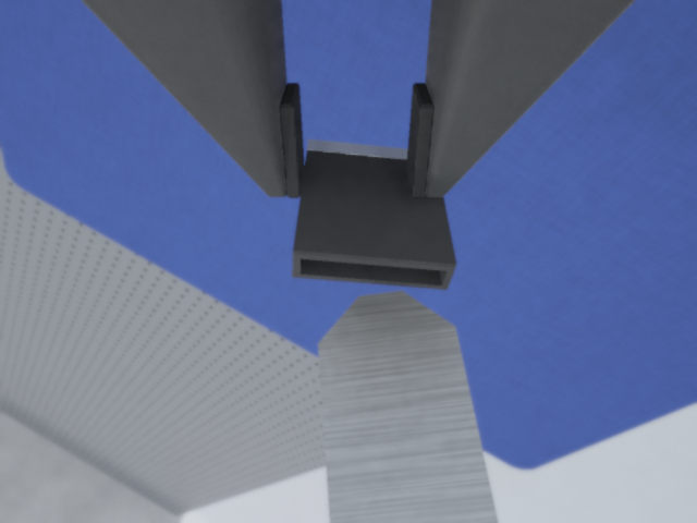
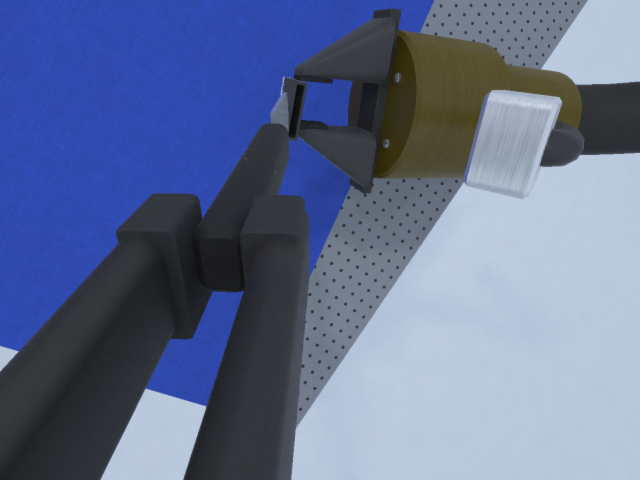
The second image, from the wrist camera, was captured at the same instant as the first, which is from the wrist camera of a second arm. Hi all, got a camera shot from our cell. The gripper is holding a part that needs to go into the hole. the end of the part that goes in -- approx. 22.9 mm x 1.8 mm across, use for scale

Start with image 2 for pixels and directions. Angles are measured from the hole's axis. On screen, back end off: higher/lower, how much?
Lower, 5°

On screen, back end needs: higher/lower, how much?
Higher, 5°

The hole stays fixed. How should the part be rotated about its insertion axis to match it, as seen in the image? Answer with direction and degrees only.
clockwise 12 degrees

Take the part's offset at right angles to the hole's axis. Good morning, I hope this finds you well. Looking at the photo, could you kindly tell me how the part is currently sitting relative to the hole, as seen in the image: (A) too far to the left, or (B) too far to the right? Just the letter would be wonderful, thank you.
A

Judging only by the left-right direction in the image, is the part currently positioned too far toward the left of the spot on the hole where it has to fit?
Yes

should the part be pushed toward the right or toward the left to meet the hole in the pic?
toward the right

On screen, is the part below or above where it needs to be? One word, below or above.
below

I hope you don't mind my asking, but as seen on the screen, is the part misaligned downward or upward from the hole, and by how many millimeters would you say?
Downward, 1 mm

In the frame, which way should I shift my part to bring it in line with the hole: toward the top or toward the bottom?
top

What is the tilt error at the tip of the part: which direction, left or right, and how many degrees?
Right, 15°
